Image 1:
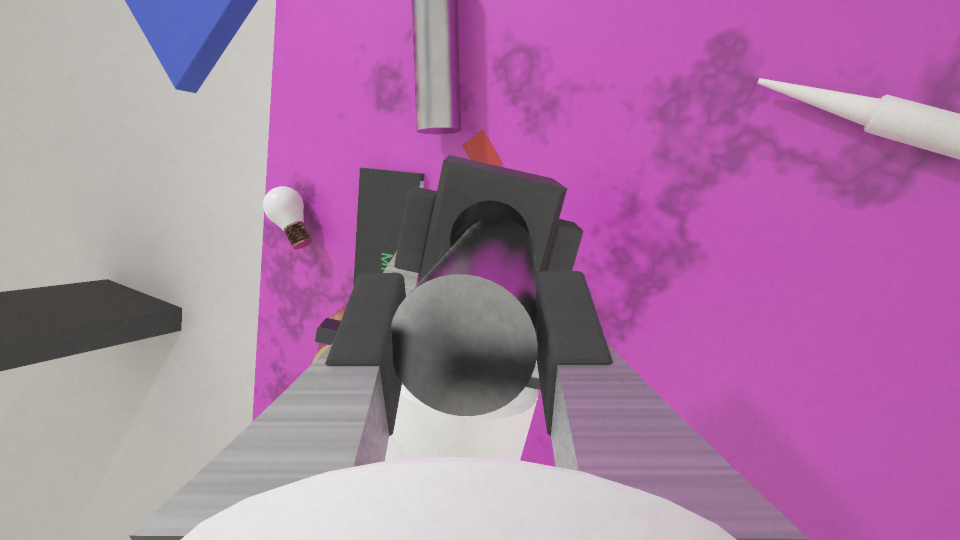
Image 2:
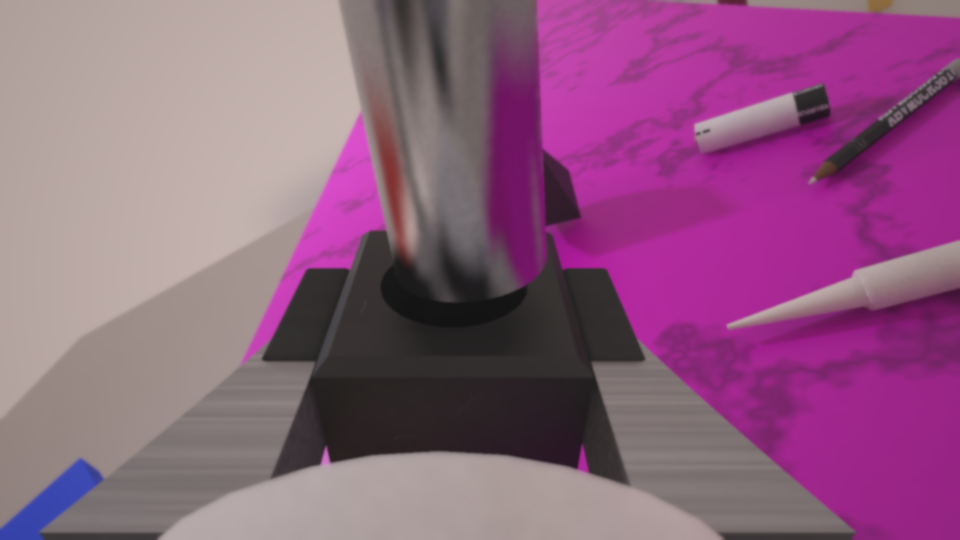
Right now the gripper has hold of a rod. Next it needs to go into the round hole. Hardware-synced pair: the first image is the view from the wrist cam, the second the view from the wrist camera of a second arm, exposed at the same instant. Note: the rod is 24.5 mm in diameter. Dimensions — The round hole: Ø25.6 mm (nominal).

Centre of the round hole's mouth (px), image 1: [489, 240]
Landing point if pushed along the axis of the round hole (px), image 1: [495, 251]

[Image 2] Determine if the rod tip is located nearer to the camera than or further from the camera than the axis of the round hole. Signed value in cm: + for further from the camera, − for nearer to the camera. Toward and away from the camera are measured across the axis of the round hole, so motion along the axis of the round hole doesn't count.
-0.33

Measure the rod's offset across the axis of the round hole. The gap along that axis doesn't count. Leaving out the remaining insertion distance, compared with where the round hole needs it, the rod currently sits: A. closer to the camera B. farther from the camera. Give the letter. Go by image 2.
A
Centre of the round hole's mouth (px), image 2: [454, 281]
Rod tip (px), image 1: [496, 256]
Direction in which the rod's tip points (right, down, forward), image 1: [0.12, -0.22, 0.97]
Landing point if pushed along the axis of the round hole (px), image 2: [470, 292]
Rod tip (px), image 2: [470, 259]
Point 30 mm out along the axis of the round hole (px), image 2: [451, 106]
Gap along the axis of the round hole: 0.64 cm

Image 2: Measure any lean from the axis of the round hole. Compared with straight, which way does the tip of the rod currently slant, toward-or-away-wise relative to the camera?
Toward the camera

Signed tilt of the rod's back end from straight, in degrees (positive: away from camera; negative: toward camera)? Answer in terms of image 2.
+2°
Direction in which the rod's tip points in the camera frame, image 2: [0.11, 0.85, 0.51]

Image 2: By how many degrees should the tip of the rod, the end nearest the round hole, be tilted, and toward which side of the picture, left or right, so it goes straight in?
6° to the left
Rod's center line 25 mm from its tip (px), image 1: [489, 274]
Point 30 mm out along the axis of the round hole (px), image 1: [491, 263]
